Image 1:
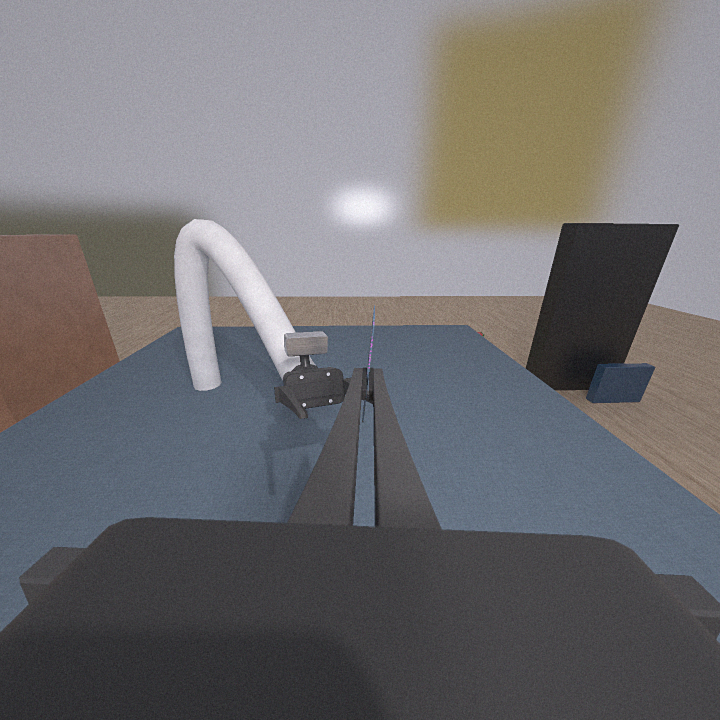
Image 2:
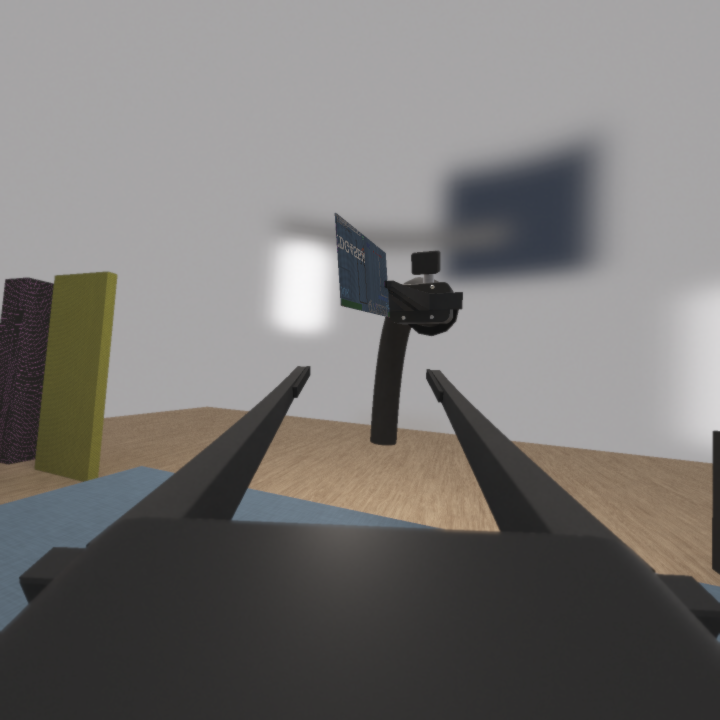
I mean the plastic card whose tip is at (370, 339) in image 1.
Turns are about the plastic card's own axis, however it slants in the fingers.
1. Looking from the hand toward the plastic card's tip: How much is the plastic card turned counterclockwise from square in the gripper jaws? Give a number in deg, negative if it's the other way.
-5
